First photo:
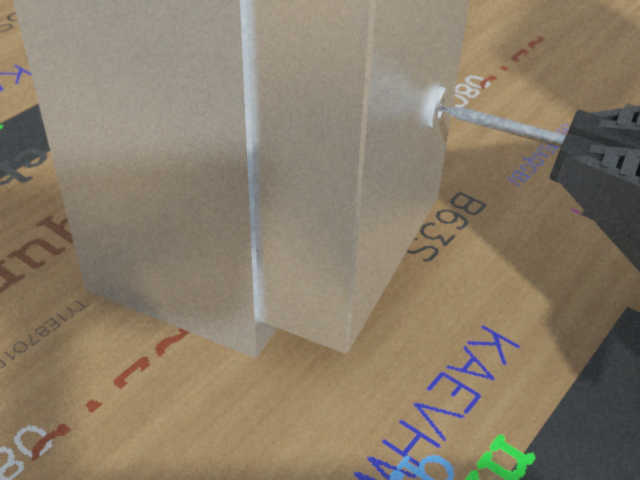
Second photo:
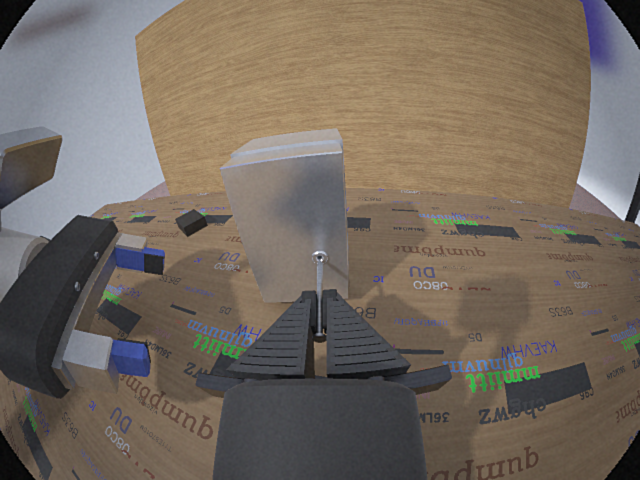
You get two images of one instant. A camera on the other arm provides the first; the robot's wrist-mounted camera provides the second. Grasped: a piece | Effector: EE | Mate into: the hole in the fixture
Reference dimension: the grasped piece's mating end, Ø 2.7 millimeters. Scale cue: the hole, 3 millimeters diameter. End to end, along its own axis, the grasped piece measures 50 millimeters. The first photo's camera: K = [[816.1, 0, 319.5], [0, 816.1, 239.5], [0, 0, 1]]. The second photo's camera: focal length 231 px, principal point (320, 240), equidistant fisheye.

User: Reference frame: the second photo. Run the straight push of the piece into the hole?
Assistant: Yes. It's lined up and straight, so slide it straight in.
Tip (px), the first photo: (442, 108)
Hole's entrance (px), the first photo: (441, 108)
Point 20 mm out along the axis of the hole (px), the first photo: (534, 134)
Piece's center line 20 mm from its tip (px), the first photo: (535, 133)
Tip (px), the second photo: (319, 258)
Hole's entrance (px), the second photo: (319, 258)
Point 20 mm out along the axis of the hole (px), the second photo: (319, 284)
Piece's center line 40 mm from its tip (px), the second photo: (319, 318)
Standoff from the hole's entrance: 0.2 mm
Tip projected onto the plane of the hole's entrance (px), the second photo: (319, 258)
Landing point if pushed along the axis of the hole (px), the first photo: (441, 108)
